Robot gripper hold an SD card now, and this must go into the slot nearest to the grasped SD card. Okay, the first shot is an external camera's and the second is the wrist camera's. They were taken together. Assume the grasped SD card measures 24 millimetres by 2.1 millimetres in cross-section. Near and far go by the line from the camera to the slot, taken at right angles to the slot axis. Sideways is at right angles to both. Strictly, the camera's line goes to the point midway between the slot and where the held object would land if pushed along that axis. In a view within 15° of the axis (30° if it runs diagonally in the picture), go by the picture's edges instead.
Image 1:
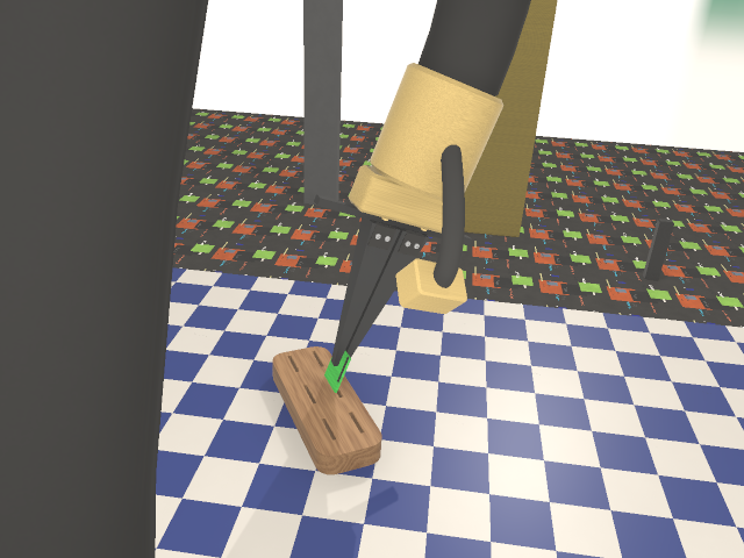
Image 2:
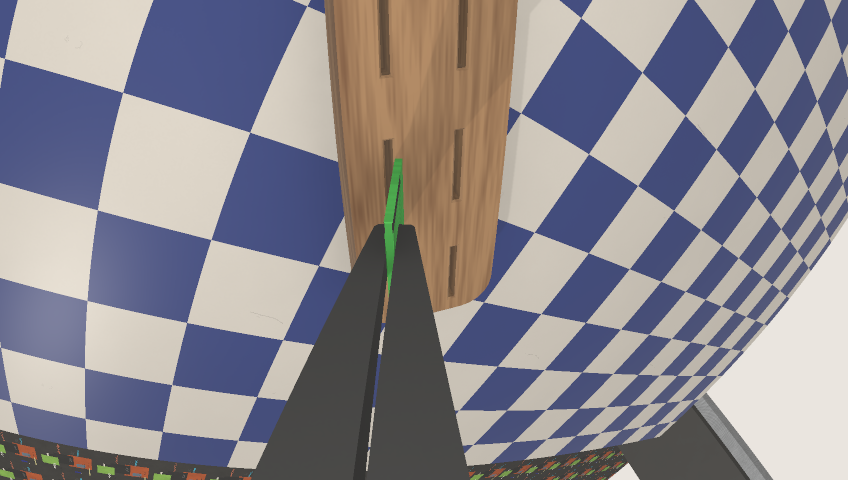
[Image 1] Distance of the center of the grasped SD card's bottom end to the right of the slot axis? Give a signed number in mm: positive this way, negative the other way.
-4
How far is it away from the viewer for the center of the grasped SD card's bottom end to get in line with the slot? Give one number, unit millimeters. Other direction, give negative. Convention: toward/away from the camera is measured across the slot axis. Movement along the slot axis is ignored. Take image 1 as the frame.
-4
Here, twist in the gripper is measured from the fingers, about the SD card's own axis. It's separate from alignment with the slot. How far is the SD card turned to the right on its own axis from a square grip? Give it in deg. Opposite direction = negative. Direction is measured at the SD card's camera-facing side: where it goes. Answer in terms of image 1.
0
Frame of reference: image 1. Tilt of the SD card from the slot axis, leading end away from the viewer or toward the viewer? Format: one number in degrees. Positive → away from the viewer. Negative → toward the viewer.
-7
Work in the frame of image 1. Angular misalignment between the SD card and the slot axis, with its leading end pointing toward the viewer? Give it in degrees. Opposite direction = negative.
7
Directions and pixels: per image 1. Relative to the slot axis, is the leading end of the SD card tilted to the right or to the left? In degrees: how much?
left, 19°
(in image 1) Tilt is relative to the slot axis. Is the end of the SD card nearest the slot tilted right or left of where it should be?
left
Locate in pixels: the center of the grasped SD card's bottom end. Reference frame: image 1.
(330, 384)
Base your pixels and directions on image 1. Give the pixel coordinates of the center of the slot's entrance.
(335, 387)
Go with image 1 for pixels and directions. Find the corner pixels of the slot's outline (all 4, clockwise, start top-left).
(329, 379), (331, 378), (342, 396), (339, 397)
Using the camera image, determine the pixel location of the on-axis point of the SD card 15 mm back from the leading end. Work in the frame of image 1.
(336, 368)
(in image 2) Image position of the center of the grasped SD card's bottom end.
(399, 193)
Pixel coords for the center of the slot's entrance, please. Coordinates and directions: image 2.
(390, 178)
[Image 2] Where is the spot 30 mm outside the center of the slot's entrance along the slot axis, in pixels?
(424, 237)
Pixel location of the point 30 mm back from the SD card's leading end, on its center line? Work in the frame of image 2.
(391, 257)
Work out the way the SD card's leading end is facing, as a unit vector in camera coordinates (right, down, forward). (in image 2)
[0.02, -0.61, 0.79]
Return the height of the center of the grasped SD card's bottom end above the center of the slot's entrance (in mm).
1 mm
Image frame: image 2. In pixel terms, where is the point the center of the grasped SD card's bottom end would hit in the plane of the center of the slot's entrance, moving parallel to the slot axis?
(399, 192)
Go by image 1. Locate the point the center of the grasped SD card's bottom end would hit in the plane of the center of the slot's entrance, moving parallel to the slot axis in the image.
(330, 384)
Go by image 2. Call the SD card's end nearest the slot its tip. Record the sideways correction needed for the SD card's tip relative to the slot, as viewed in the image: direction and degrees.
Left, 19°
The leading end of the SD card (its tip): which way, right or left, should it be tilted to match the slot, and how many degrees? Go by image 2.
Left, 19°
